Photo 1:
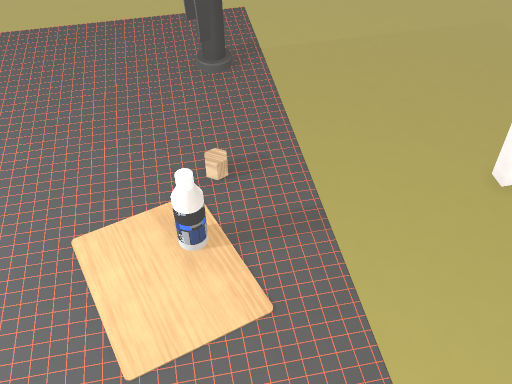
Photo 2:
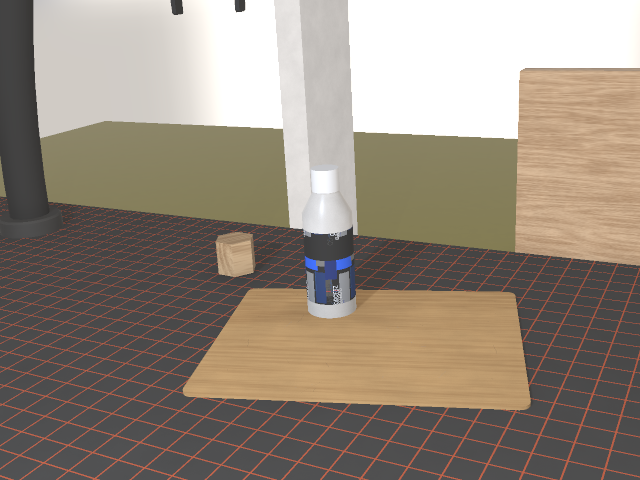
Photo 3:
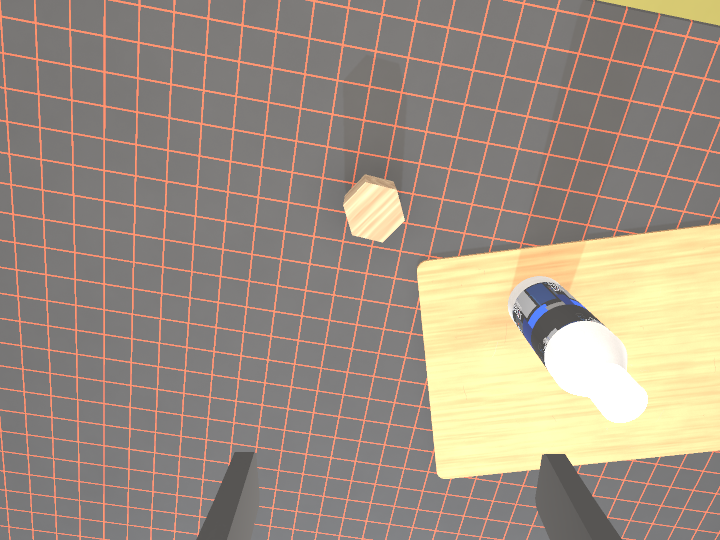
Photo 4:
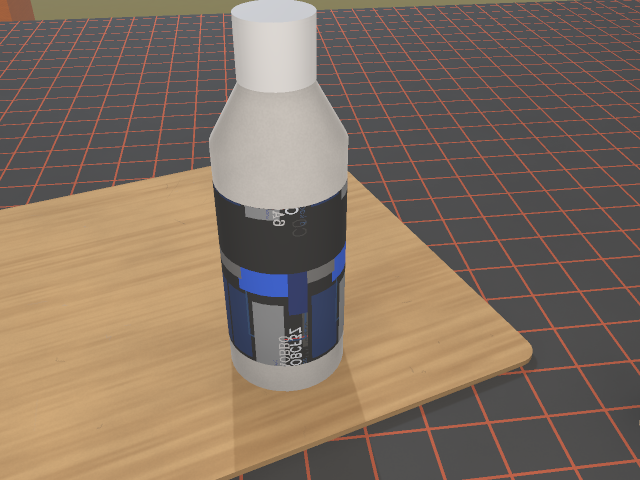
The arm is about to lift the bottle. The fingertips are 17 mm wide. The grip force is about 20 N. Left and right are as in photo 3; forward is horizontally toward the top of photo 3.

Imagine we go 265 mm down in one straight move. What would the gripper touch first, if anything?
Nothing
